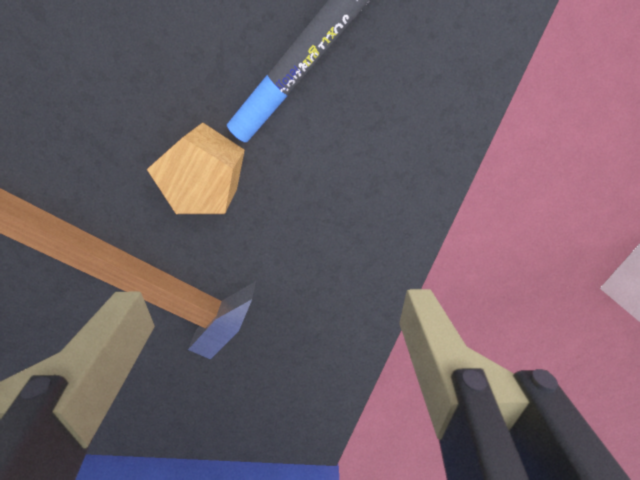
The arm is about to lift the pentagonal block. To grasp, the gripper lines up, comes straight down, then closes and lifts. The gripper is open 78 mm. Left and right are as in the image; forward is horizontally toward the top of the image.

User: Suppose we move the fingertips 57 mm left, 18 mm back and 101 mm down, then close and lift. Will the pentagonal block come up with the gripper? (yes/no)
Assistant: no
